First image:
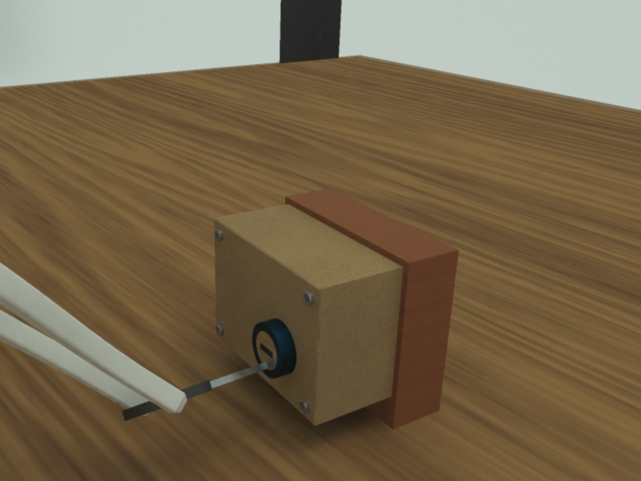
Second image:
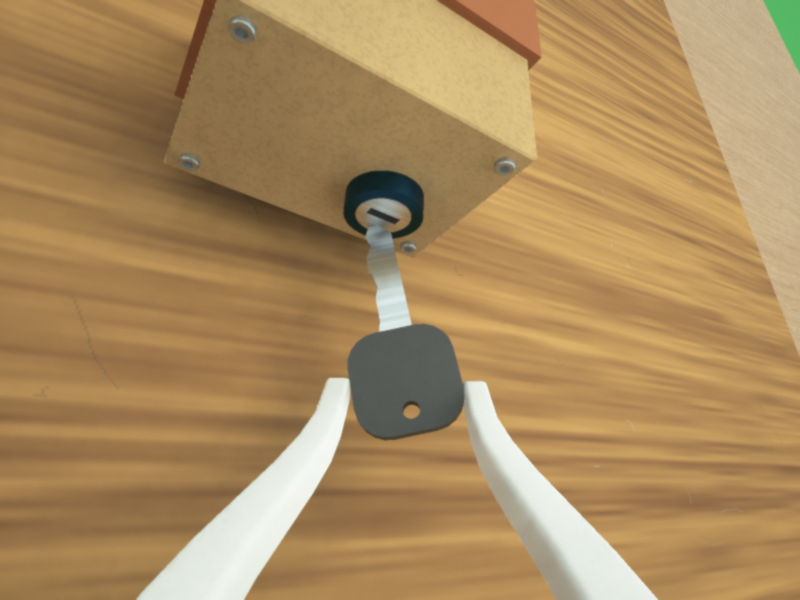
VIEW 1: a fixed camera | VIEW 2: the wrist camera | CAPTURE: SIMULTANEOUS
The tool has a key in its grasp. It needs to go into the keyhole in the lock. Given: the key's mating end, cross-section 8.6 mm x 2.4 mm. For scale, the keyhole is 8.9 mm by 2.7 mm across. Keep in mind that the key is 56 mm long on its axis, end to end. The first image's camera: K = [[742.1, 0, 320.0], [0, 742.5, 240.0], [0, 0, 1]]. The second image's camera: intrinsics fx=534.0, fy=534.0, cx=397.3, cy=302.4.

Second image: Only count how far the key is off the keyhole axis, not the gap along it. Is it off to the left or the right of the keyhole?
left
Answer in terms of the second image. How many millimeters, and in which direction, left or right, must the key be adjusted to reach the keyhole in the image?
2.3 mm, right
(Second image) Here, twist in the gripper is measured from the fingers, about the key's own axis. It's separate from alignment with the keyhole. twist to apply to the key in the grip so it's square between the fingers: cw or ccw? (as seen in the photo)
cw
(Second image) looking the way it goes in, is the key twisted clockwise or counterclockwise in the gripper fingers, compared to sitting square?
counterclockwise
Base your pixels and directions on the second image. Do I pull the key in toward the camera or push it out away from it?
Pull it in toward the camera, 5.4 mm.
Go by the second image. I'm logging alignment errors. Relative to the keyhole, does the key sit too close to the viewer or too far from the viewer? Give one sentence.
It sits too far from the viewer.
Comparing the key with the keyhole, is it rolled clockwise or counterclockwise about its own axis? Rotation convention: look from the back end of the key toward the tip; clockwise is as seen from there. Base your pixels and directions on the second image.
counterclockwise
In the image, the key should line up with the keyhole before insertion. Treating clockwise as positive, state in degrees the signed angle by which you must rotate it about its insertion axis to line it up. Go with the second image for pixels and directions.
+37°
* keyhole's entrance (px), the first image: (266,350)
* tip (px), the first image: (265,365)
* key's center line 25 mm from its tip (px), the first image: (212,384)
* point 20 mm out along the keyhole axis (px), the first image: (217,365)
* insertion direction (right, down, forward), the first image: [0.82, -0.18, 0.54]
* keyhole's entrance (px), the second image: (383,216)
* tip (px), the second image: (373,229)
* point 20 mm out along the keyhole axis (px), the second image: (378,282)
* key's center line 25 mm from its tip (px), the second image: (390,310)
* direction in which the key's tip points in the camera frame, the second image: [-0.19, -0.87, 0.45]
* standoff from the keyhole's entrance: 0.5 mm
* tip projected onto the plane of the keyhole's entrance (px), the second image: (373,227)
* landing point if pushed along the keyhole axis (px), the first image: (266,365)
